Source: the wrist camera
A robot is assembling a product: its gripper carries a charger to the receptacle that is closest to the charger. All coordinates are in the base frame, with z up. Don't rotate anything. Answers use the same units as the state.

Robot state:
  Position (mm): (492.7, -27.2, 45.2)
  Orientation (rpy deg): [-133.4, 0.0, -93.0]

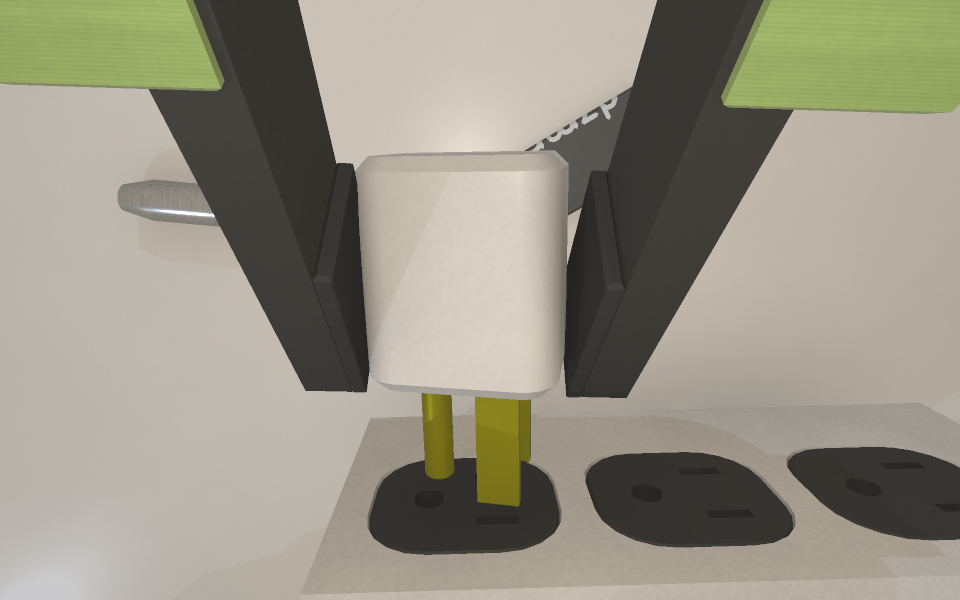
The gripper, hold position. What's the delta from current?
(0.0, 0.0, 0.0)
